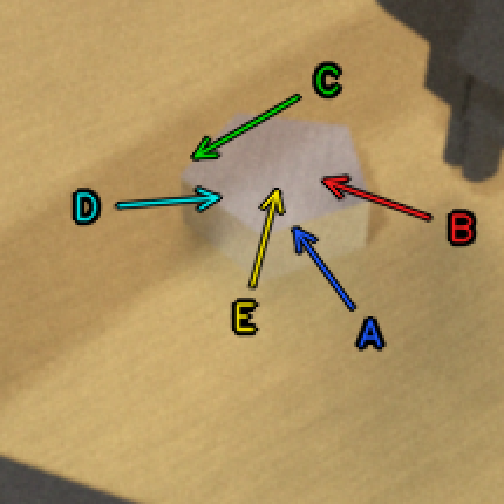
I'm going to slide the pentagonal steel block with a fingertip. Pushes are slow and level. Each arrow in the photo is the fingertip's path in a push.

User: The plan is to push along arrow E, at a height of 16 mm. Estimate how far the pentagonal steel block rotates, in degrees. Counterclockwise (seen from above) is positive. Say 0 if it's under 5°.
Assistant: 0

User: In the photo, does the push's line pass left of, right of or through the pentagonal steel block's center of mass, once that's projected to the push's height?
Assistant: Through it

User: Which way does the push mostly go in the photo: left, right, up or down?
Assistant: up

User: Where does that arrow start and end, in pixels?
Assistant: From (252, 285) to (276, 191)
